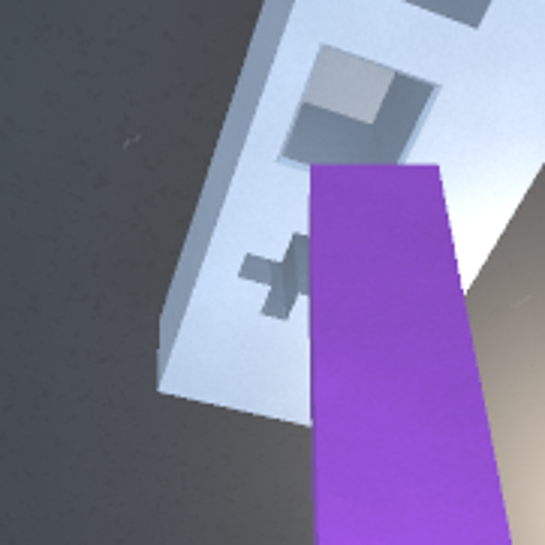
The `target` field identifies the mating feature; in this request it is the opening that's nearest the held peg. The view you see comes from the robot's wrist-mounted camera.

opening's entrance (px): (356, 125)
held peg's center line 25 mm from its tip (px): (378, 311)
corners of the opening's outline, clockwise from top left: (324, 49), (435, 89), (385, 191), (282, 159)
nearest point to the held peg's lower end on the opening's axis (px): (374, 218)
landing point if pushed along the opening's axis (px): (353, 129)
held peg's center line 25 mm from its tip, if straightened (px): (388, 321)
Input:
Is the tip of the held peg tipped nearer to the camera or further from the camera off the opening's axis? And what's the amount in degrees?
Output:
4.9° further
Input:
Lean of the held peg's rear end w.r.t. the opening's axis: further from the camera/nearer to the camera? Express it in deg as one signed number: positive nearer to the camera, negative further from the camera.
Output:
+4.9
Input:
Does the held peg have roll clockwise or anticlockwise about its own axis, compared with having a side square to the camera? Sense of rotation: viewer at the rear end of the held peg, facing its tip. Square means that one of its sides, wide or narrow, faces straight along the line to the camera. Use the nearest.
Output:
clockwise
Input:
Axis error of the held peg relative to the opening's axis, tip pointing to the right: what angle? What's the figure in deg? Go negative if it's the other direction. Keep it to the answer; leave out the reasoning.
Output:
+2.4
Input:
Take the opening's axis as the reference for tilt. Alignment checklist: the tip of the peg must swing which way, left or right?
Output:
left
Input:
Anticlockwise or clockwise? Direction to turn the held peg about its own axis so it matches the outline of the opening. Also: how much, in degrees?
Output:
20.3° clockwise
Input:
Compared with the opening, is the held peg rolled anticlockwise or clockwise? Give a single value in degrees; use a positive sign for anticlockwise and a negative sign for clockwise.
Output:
+20.3
